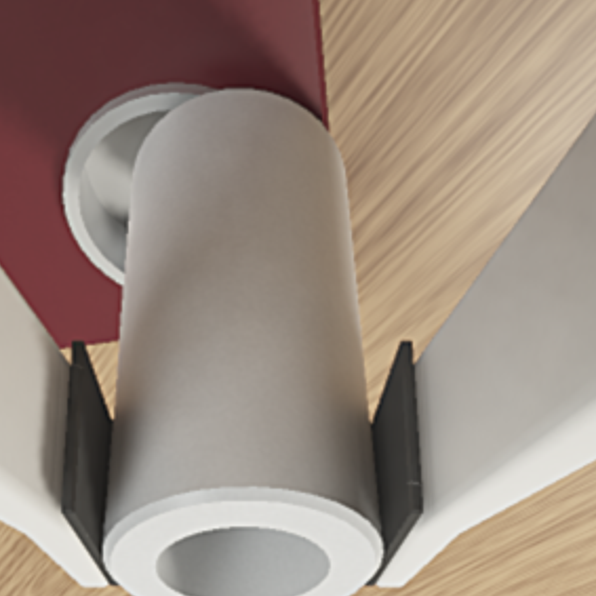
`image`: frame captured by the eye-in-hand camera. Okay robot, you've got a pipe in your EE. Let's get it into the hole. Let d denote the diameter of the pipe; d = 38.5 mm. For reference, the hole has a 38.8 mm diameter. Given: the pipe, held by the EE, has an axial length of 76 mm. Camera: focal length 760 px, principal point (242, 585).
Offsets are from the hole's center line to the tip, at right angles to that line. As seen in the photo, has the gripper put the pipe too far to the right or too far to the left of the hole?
It has put it too far to the right.
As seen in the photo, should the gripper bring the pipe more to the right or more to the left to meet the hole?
It should bring it more to the left.
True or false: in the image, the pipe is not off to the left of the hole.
True
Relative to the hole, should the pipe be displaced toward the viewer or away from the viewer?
Away from the viewer
